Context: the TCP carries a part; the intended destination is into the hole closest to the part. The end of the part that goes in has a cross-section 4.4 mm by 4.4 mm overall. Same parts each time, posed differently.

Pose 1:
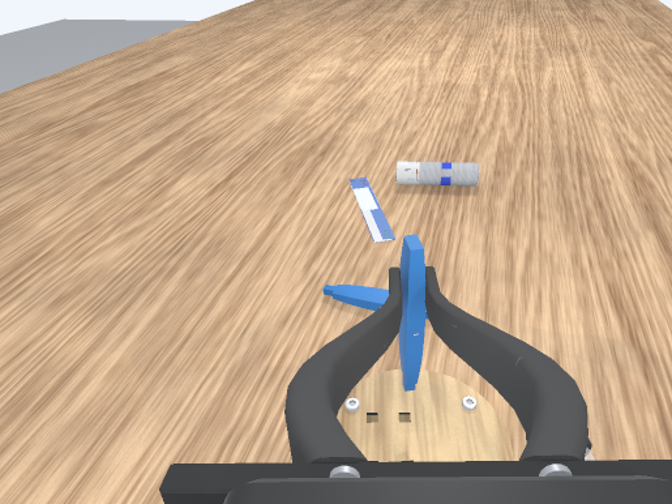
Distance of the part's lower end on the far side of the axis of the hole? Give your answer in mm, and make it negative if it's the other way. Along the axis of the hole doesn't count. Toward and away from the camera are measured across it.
2.5

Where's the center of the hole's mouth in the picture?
(404, 417)

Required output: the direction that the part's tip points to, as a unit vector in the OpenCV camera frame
[0.03, 0.78, 0.62]

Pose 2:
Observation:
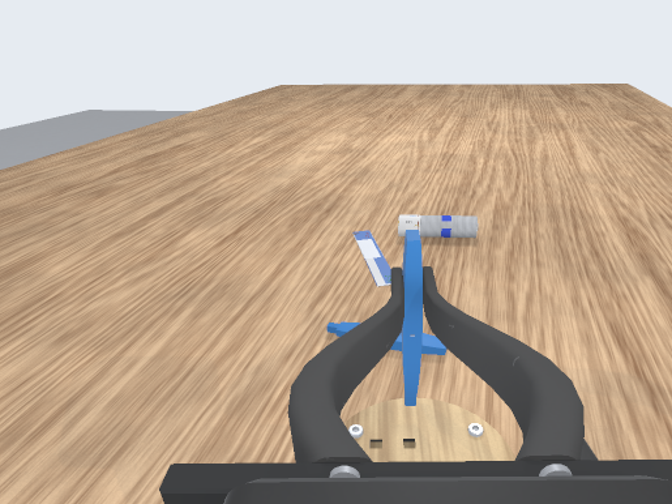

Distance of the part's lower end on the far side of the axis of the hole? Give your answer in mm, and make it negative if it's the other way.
0.0

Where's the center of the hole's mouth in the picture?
(409, 443)

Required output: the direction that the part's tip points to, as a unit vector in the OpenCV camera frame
[0.03, 0.87, 0.48]

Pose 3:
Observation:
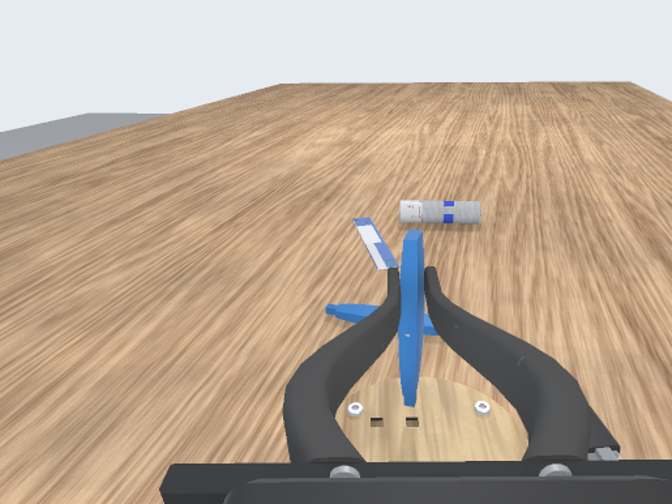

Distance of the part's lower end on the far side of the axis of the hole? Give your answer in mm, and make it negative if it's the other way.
3.1

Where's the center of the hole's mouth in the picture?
(412, 422)

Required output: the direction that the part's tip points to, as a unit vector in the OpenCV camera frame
[0.03, 0.88, 0.48]

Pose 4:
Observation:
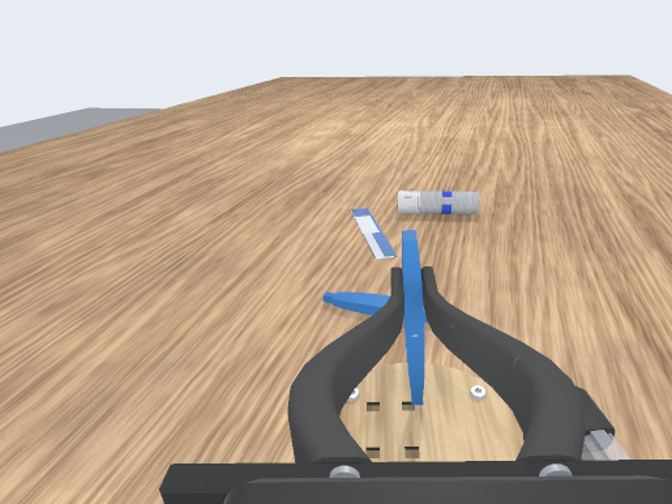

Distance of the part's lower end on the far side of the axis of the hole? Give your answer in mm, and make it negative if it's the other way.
0.4

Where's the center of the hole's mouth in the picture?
(408, 406)

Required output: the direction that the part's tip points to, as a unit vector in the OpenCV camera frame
[0.09, 0.87, 0.48]

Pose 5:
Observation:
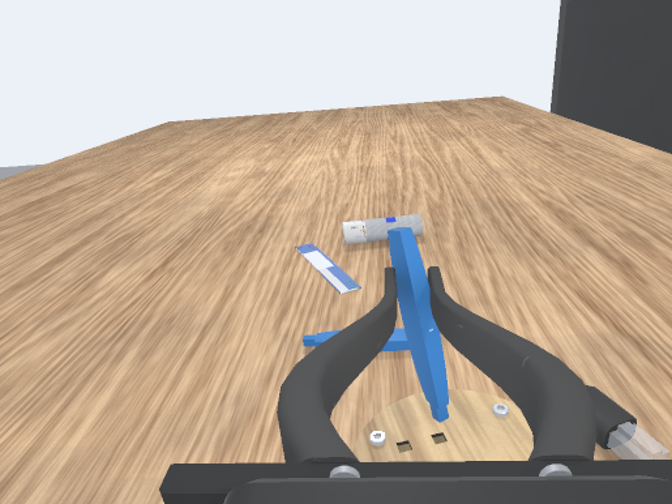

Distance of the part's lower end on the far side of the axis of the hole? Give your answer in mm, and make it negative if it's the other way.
-2.6

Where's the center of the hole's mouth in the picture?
(439, 438)

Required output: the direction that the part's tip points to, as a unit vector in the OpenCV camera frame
[0.23, 0.94, 0.24]

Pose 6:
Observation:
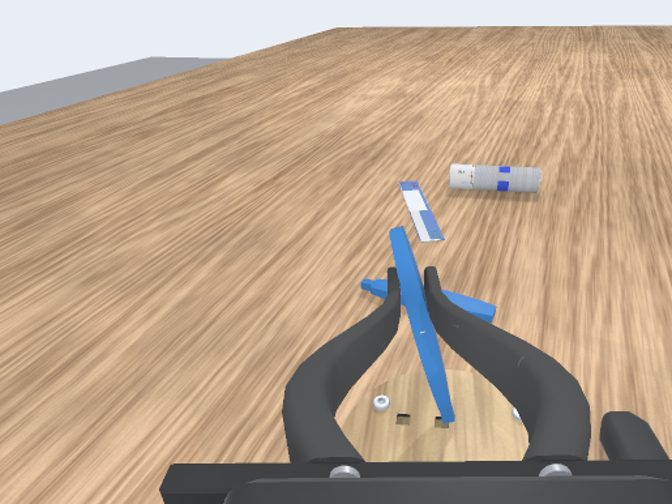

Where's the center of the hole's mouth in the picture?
(441, 422)

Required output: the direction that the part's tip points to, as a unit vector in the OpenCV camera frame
[0.28, 0.94, 0.20]

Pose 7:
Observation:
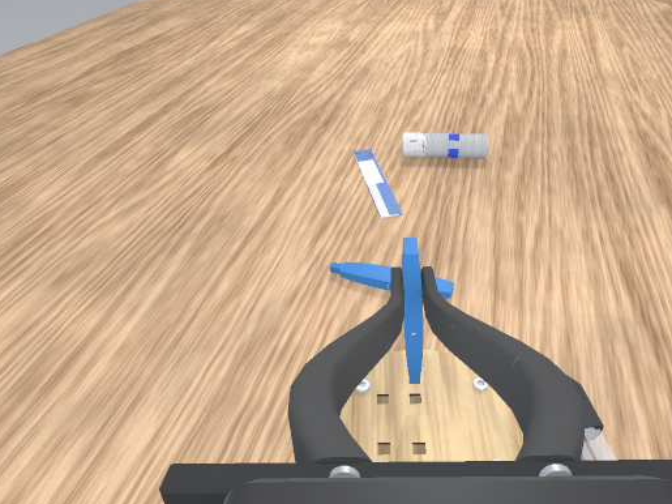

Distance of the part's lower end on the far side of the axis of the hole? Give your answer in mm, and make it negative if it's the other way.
2.1

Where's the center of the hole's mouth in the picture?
(415, 398)

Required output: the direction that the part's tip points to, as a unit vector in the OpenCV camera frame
[0.08, 0.74, 0.67]
